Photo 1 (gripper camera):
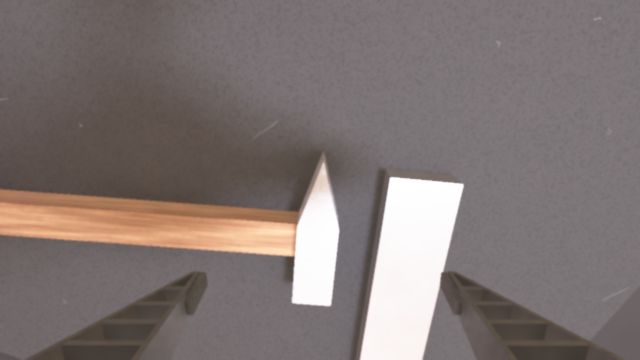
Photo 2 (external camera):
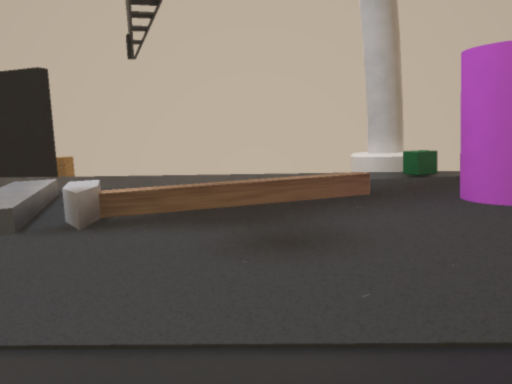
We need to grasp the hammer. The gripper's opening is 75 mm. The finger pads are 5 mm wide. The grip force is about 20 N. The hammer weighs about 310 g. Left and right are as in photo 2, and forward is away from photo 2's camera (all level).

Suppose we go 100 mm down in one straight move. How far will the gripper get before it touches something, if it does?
About 88 mm
